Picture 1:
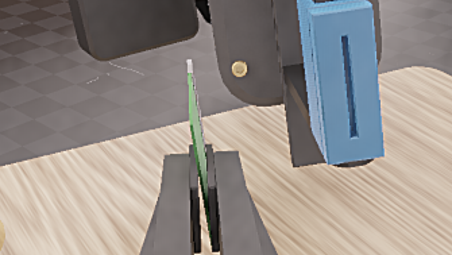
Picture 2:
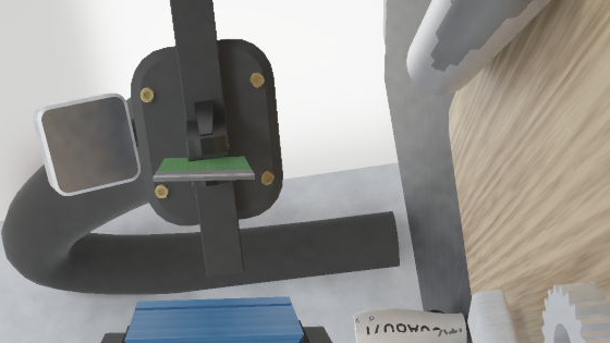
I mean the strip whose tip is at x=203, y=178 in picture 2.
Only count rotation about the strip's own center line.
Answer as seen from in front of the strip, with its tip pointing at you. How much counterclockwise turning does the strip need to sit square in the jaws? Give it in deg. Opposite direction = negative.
6
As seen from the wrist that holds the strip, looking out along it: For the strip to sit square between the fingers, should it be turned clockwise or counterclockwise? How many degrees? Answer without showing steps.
Clockwise, 6°
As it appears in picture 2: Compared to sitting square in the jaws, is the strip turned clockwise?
Yes
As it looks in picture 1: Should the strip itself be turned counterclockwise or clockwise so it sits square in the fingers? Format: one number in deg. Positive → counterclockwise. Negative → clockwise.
-6
